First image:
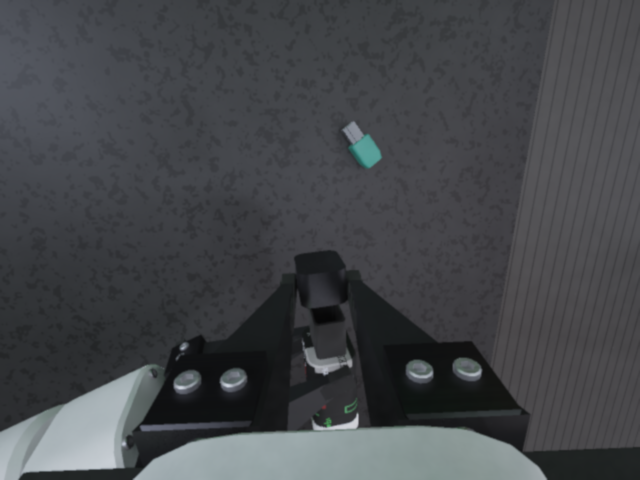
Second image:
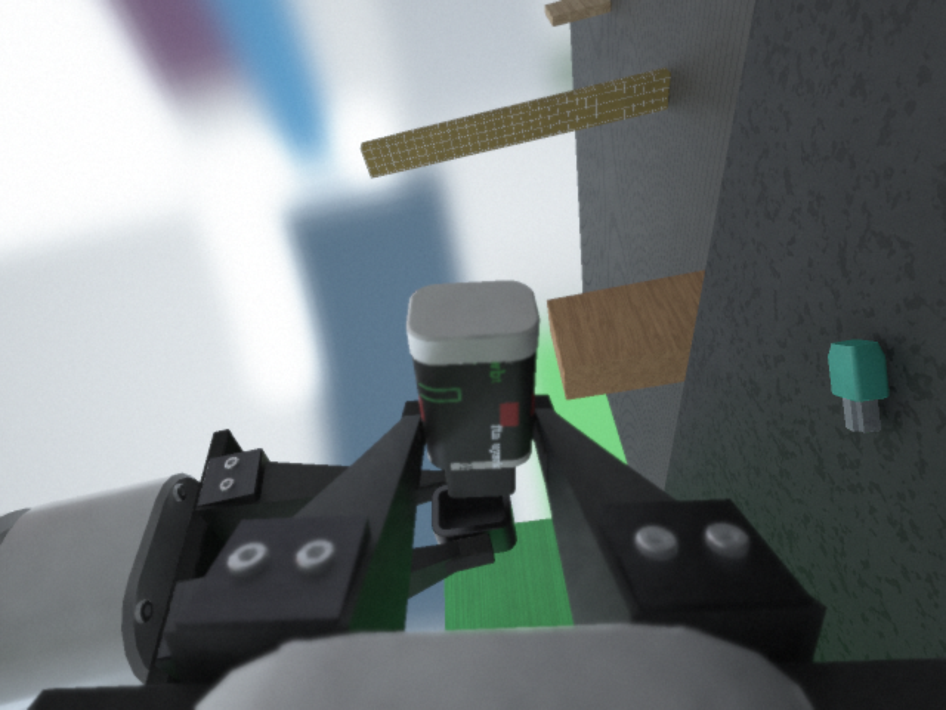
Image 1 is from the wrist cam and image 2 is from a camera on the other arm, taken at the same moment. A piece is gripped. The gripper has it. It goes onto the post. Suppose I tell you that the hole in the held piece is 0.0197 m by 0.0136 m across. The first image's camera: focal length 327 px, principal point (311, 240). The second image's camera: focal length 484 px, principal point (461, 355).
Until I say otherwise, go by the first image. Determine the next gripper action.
Tilt the piece's back end 7° toward the viewer, pivoting on its leading end. Turn it 3° anticlockwise, as seen from its back end. Move the piece 1.2 mm to the right and 3.8 mm away from the viewer. Then push it straight on.
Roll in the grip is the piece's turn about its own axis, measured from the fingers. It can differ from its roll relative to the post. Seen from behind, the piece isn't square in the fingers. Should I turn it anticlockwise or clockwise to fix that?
clockwise
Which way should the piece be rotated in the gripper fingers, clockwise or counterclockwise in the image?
Clockwise
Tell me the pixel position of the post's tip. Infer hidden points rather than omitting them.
(325, 310)
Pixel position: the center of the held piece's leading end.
(321, 292)
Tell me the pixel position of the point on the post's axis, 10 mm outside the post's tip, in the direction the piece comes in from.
(324, 289)
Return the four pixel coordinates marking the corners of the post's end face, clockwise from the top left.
(306, 300), (335, 295), (346, 321), (314, 326)
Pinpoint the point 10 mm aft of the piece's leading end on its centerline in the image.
(319, 268)
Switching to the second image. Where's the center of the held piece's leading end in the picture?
(470, 505)
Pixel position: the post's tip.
(481, 477)
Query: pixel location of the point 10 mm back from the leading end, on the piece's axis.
(476, 523)
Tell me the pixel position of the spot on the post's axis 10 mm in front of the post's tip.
(482, 497)
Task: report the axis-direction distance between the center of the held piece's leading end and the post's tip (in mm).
10.8 mm
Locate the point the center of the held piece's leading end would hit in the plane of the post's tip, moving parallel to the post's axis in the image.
(468, 483)
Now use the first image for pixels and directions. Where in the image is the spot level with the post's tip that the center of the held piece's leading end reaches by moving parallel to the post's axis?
(323, 315)
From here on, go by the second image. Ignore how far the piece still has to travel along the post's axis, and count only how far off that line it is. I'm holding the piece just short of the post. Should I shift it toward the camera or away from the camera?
I should shift it away from the camera.
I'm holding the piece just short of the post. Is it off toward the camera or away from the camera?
It's off toward the camera.
